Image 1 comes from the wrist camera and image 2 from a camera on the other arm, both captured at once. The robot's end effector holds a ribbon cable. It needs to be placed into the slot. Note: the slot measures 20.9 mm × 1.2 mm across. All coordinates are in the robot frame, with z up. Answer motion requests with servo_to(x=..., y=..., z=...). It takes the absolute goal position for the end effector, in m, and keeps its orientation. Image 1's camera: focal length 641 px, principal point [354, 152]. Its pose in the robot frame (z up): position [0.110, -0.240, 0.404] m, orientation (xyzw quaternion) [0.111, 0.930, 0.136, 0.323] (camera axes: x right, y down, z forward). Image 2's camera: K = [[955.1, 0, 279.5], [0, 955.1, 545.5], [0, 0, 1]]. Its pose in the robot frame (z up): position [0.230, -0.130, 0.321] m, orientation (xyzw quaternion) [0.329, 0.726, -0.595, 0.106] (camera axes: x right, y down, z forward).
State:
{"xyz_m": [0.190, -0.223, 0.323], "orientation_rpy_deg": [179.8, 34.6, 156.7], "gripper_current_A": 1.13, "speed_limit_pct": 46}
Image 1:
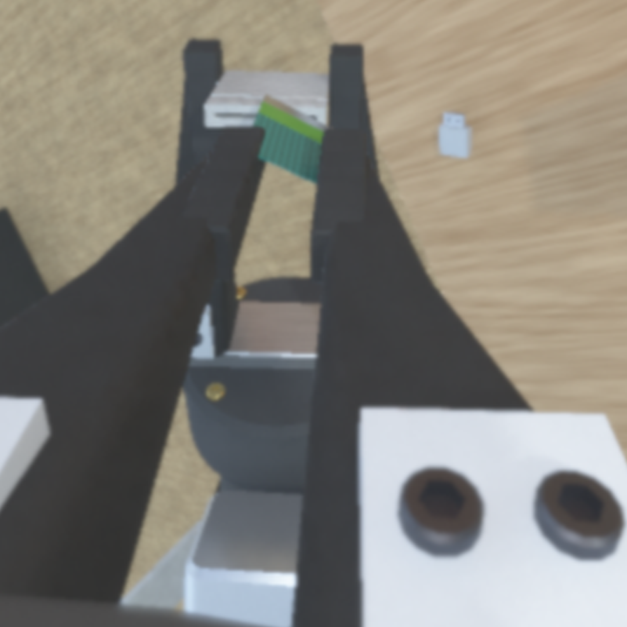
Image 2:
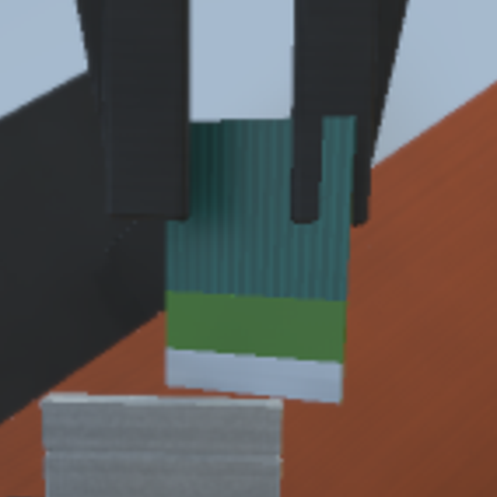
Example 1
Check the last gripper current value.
1.13 A
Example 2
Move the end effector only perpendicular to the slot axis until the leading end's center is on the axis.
servo_to(x=0.197, y=-0.226, z=0.328)
